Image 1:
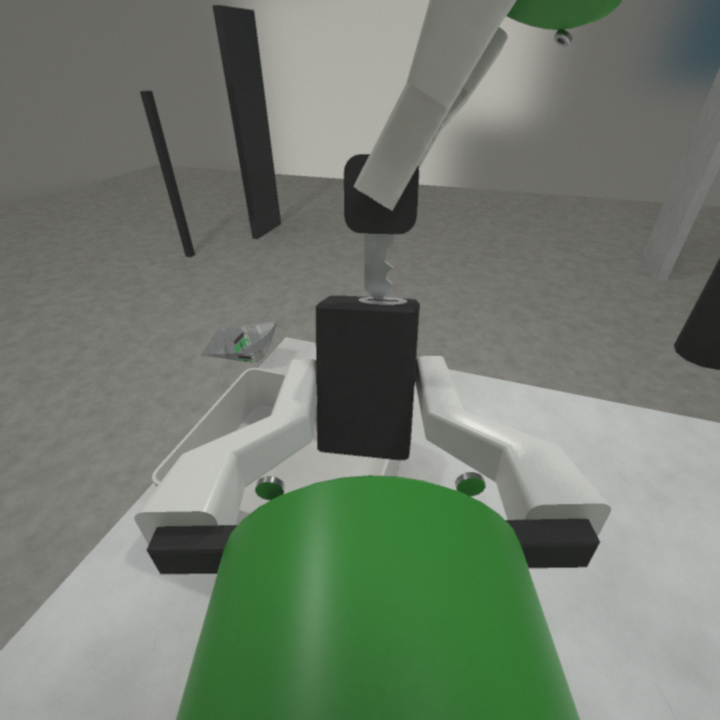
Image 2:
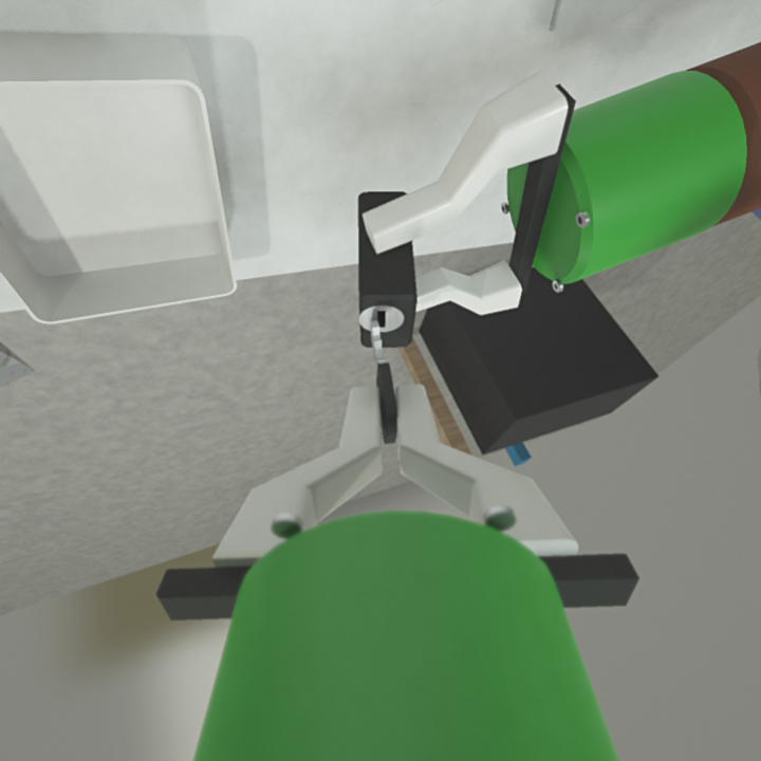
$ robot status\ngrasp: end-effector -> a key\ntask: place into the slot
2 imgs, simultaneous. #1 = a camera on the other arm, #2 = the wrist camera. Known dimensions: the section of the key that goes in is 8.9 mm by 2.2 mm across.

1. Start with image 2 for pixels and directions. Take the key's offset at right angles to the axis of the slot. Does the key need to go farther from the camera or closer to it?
Closer to the camera, by 2 mm.
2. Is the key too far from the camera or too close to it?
Too far from the camera, by 2 mm.
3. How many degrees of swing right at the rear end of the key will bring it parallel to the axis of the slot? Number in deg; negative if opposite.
-6
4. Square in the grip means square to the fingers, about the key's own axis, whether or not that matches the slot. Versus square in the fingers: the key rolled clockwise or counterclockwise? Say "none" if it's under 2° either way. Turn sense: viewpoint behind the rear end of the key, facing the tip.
Clockwise
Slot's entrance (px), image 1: (382, 300)
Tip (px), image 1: (378, 298)
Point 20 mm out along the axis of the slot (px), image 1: (385, 232)
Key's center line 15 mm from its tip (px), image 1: (379, 249)
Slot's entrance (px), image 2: (381, 319)
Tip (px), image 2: (373, 322)
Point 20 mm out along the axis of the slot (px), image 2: (383, 372)
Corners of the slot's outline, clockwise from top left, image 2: (377, 310), (386, 310), (385, 327), (377, 327)
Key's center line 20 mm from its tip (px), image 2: (381, 375)
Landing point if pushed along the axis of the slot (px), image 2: (373, 322)
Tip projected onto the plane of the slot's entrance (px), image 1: (378, 298)
